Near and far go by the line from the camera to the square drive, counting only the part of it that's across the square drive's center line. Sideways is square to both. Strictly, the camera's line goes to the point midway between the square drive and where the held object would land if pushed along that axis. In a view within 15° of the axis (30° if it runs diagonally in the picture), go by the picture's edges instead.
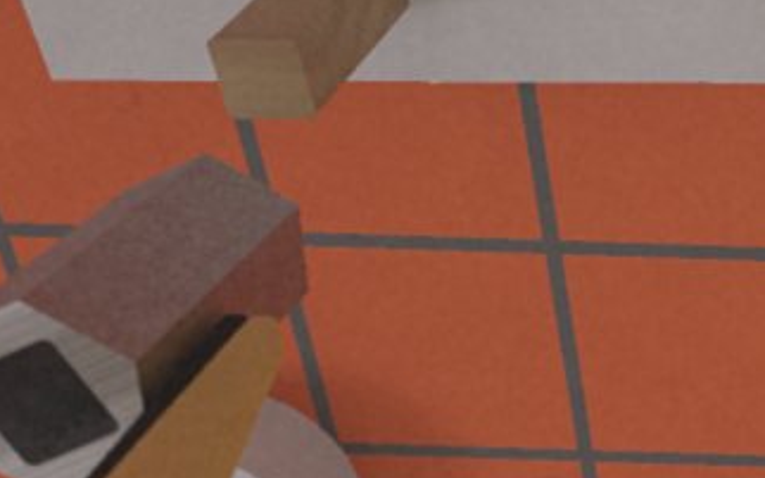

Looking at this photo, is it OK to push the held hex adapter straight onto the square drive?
No. Tilt the held hex adapter's back end 5 degrees right and 5 degrees farther from the camera, pivoting on its leading end. Turn it 24 degrees clockwise, as seen from its back end. Shift the held hex adapter 7.3 mm left and 7.4 mm closer to the camera. Then push it straight on.
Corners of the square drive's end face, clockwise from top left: (204, 39), (295, 40), (317, 118), (229, 118)
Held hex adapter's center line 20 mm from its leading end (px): (109, 340)
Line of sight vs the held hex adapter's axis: 38 degrees
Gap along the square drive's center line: 15.1 mm
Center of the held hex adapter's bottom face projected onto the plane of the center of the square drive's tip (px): (284, 163)
